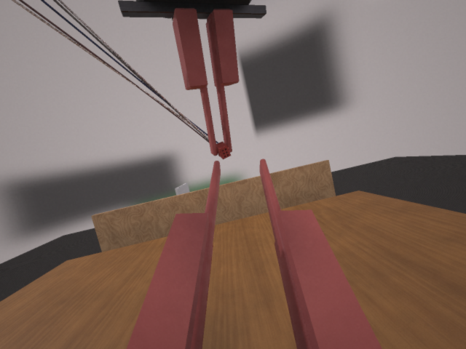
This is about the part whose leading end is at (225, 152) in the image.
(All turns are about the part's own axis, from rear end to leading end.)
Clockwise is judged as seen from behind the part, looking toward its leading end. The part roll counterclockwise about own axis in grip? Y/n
no
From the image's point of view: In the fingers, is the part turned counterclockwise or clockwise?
counterclockwise
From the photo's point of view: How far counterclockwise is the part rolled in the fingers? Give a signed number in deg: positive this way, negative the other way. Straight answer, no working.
+13.8
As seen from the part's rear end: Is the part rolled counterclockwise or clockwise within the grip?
clockwise
